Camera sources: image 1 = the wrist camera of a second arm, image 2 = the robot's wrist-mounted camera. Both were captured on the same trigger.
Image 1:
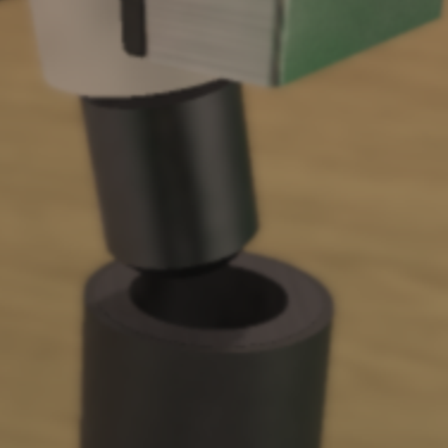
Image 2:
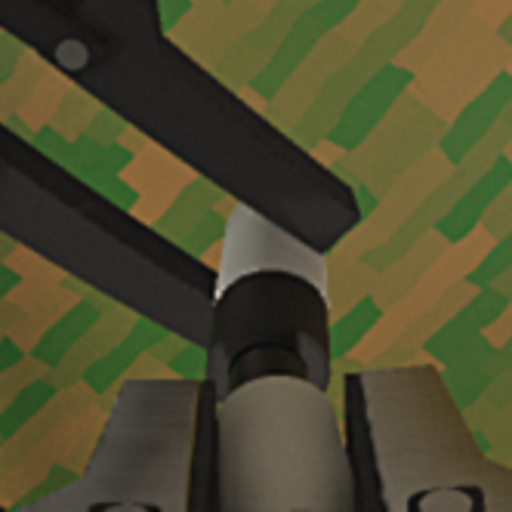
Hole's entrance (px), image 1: (208, 295)
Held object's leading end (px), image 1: (185, 253)
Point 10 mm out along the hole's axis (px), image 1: (215, 158)
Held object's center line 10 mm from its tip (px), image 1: (164, 114)
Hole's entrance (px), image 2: (267, 373)
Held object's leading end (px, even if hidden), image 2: (267, 375)
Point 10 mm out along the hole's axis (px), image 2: (265, 417)
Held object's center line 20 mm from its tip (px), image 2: (280, 450)
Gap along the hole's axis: 3.8 mm
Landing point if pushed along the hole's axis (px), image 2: (268, 359)
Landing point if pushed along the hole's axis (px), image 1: (182, 305)

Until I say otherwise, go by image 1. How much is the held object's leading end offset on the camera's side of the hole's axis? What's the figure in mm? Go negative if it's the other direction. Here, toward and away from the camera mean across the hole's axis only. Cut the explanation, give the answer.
+1.9

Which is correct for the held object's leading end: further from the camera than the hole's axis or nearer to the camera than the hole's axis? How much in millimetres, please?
1.9 mm nearer

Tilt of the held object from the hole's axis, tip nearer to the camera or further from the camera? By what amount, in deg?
2.8 degrees further

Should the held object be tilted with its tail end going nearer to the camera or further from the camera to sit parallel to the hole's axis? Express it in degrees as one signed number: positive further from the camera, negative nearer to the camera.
+2.8

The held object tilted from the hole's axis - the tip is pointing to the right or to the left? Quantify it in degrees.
10.4 degrees right

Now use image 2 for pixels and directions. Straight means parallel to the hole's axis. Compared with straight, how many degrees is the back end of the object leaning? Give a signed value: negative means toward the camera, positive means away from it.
-9.2°

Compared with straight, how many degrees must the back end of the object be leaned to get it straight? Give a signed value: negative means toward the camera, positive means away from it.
+9.2°
